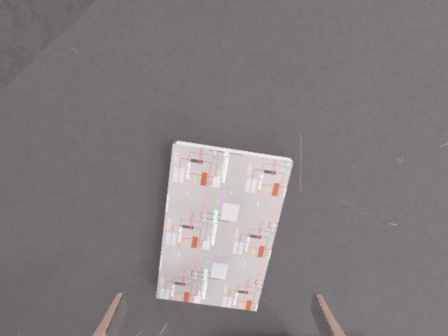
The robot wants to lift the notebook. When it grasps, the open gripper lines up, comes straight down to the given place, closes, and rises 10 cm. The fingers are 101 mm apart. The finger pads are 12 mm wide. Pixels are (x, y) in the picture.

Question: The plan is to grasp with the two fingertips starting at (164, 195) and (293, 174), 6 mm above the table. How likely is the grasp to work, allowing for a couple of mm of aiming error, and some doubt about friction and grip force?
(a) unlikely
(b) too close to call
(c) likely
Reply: b
